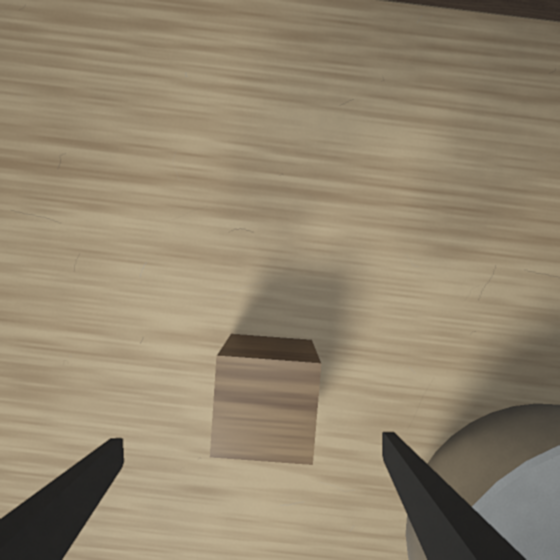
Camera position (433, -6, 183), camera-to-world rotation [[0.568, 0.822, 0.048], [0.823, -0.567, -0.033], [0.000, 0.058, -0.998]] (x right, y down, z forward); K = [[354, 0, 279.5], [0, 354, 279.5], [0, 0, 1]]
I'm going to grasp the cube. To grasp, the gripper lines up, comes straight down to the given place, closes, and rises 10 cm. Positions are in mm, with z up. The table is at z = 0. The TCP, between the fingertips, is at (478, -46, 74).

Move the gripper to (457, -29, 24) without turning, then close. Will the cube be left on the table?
Yes.

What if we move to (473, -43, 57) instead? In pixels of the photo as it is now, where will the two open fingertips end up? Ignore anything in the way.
(145, 410) and (370, 405)

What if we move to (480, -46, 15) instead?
(180, 388) and (349, 384)

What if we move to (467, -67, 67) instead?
(64, 447) and (307, 442)

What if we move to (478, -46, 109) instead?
(52, 537) and (428, 529)

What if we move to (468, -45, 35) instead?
(152, 382) and (345, 377)

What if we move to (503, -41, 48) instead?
(202, 458) and (410, 453)

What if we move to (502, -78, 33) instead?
(139, 484) and (325, 480)
